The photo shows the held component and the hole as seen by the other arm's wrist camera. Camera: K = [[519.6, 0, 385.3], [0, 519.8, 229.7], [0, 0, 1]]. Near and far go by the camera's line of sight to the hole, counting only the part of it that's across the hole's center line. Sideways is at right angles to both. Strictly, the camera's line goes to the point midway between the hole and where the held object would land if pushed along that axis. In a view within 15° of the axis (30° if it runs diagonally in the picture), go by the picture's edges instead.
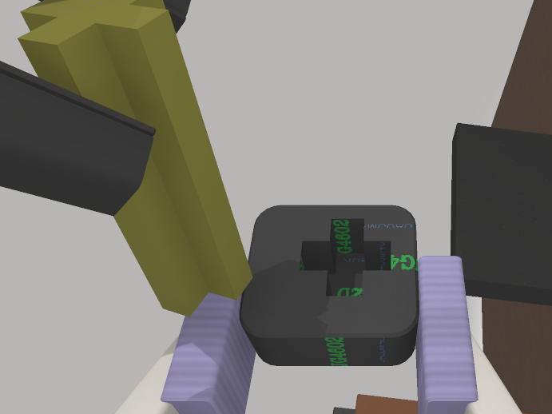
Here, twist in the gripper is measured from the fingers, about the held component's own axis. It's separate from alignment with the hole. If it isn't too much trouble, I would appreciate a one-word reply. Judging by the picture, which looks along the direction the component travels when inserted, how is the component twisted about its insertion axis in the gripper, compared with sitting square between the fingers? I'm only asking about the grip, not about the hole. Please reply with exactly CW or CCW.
CW

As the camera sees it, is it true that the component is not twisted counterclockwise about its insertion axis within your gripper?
Yes

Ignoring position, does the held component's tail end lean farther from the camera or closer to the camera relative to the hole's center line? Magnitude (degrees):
11 degrees farther

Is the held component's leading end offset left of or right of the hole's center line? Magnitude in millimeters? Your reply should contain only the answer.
31.3 mm left

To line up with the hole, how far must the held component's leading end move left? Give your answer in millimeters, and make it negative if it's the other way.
-31.3

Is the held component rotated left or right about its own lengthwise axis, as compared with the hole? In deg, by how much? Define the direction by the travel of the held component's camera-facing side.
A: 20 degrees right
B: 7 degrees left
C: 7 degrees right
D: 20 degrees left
D

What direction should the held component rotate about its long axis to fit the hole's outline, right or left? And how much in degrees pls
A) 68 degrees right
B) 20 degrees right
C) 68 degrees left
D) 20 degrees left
B

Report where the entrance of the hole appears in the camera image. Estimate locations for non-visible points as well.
(345, 255)

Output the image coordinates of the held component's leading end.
(204, 277)

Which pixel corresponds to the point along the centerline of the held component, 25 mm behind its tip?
(167, 187)

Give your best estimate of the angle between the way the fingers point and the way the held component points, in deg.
49

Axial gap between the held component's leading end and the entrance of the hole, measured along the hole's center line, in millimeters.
9.5 mm

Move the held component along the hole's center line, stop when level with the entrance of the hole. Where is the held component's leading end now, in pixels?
(216, 297)
